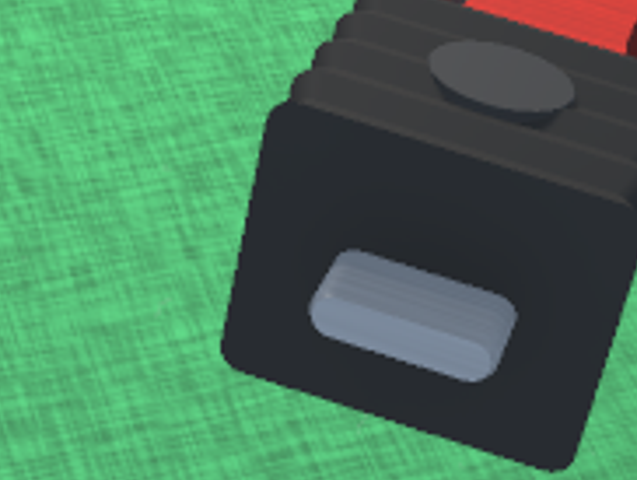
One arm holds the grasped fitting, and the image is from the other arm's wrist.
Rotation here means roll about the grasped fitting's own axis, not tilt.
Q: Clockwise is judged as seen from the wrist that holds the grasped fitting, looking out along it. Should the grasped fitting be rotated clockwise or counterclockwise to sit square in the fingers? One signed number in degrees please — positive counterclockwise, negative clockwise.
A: 3
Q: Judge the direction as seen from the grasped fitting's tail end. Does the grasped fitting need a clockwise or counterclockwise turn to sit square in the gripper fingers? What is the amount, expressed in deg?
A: Counterclockwise, 3 deg
